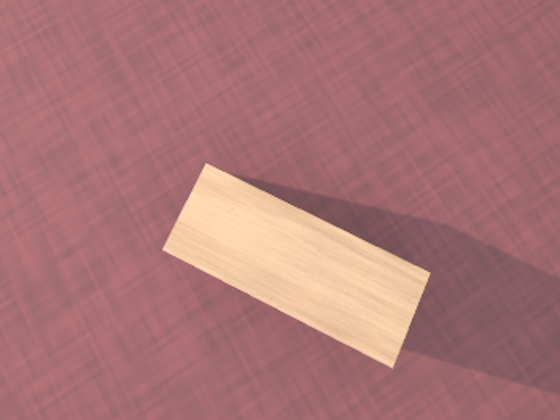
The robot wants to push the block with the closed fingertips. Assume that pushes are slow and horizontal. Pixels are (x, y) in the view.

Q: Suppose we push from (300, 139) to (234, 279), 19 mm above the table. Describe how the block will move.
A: It slides, and turns counterclockwise by about 55° (seen from above).
